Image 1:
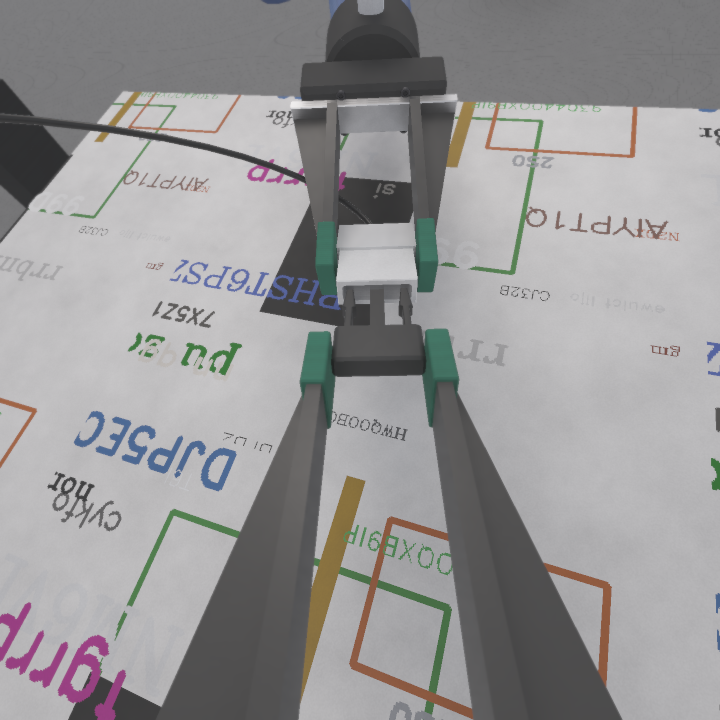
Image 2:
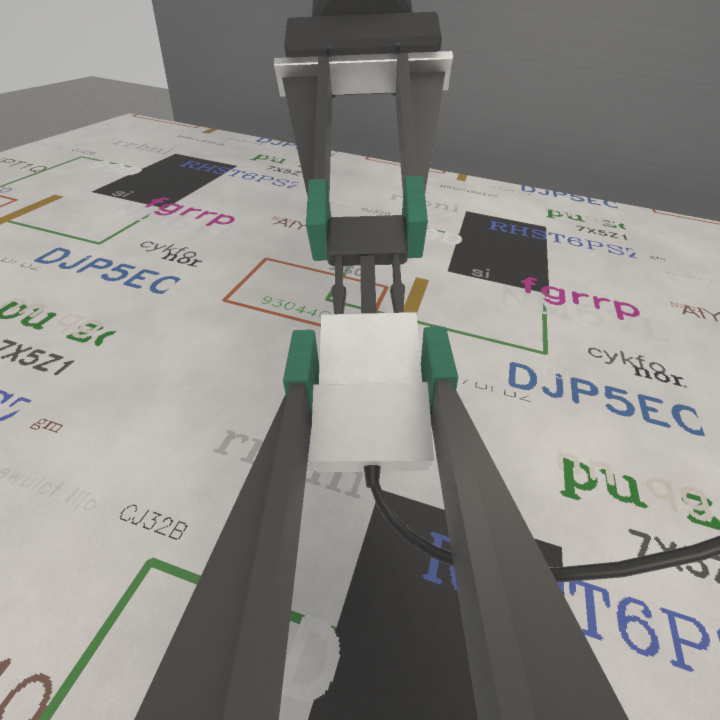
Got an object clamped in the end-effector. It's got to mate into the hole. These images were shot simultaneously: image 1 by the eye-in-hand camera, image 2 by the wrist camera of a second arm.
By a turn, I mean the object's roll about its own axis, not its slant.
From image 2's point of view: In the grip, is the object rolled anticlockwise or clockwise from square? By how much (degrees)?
0°
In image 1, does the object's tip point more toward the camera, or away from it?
away
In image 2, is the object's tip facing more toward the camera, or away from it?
toward
